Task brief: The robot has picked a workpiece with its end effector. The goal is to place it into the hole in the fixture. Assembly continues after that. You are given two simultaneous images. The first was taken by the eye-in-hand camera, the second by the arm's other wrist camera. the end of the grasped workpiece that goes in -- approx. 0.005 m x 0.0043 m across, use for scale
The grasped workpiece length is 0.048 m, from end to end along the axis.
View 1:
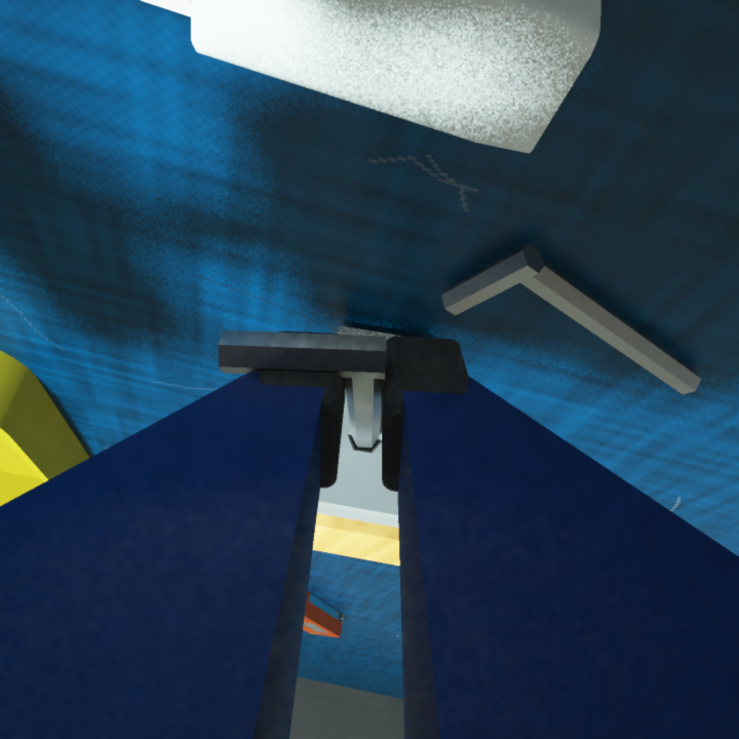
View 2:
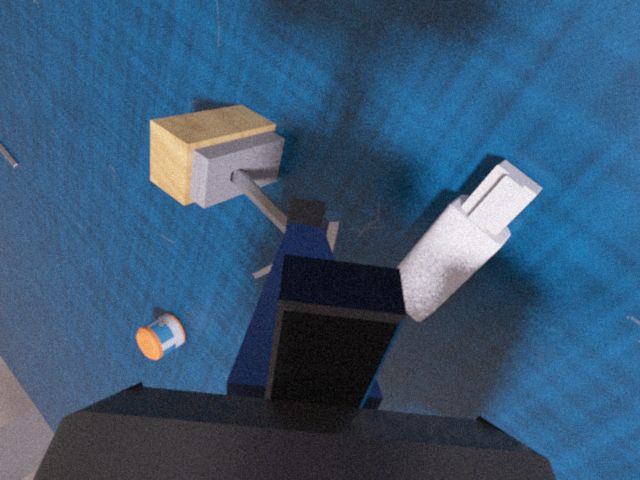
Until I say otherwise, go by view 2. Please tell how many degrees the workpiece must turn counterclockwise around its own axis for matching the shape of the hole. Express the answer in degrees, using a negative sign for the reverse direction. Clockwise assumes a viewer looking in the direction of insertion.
-8
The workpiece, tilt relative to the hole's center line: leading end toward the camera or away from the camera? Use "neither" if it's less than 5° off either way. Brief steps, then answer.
If it were straight, the workpiece would be seen about 53° from end-on
It's seen about 45° from end-on
Its tail end leans 53 - 45 = 8° toward the camera, so its leading end points away from the camera
Answer: Away
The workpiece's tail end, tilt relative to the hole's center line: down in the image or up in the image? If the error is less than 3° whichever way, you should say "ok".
Down
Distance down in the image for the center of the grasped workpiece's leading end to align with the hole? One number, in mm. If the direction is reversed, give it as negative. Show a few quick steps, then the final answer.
Leading end at (237, 176), hole at (236, 175)
Gap along the axis ≈ 0.6 mm
Pushed straight in, it lands at (236, 175)
Its miss has a component of 0.2 px up in the image
Scale that way ≈ 2.98 px/mm
Offset = 0.2 / 2.98 = 0.1 mm
Answer: 0.1
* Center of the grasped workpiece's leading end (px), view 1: (365, 435)
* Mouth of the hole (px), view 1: (365, 436)
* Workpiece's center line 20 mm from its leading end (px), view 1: (364, 409)
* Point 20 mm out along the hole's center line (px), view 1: (367, 385)
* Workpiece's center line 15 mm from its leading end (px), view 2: (262, 200)
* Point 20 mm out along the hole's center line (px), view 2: (280, 204)
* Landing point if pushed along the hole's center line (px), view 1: (365, 436)
